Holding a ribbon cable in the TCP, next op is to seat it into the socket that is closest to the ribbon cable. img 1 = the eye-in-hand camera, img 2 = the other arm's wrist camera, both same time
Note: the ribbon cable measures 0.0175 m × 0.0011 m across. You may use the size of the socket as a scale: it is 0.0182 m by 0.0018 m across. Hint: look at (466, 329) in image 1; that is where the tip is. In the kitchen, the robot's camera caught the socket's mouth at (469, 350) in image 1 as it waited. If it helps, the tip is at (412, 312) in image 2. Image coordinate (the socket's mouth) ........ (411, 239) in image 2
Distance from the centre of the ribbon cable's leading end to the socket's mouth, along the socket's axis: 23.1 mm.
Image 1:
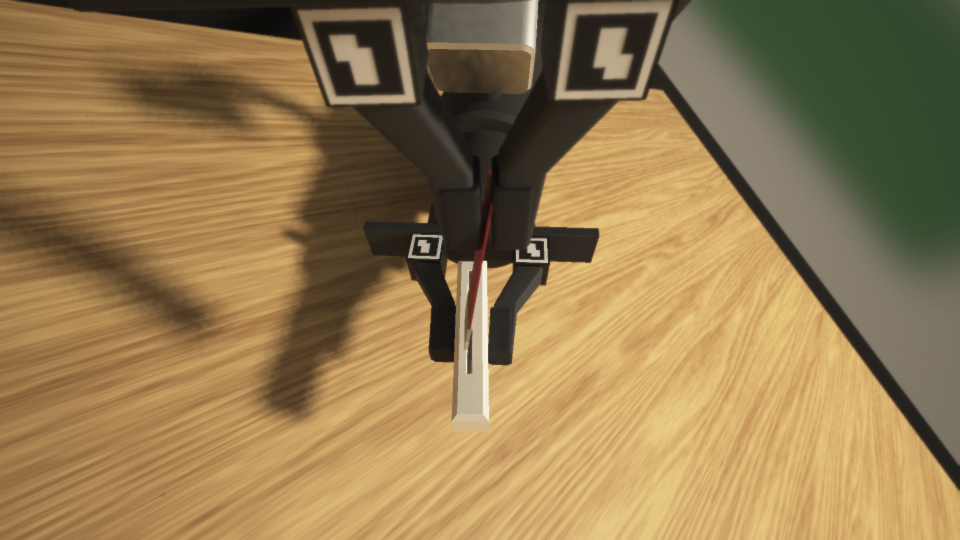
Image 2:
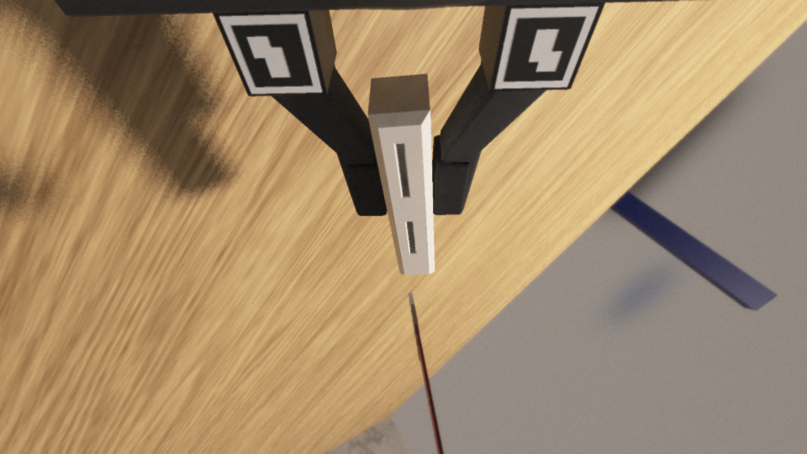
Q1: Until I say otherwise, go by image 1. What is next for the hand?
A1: Tilt the ribbon cable's rear end 10.7° to the left and 13.5° nearer to the camera, pivoting on its tip. Move the ribbon cable 3 mm further from the camera. Then guide it straight in.
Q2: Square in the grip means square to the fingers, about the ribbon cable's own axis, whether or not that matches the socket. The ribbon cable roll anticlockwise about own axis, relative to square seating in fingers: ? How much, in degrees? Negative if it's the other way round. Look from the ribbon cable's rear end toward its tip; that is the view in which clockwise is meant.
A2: 1.2
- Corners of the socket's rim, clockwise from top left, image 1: (467, 330), (472, 329), (471, 372), (466, 373)
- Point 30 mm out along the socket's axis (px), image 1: (465, 312)
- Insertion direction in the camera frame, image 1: [0.02, 0.59, 0.81]
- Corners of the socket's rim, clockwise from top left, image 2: (406, 222), (412, 222), (415, 253), (410, 253)
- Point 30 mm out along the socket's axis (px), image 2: (412, 333)
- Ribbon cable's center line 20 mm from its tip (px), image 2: (426, 380)
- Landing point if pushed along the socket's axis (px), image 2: (411, 243)
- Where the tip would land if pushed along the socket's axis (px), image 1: (469, 357)
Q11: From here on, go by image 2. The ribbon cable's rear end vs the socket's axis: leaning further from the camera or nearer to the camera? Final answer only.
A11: Nearer
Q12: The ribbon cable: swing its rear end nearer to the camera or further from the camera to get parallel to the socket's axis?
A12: Further
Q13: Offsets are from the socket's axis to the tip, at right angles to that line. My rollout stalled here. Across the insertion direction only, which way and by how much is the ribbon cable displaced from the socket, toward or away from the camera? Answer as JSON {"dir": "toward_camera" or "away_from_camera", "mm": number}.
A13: {"dir": "away_from_camera", "mm": 3}
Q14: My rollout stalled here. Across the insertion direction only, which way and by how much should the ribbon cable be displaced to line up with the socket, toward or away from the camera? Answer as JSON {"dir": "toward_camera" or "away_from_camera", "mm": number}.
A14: {"dir": "toward_camera", "mm": 3}
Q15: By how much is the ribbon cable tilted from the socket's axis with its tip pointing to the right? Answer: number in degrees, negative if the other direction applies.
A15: -8.3
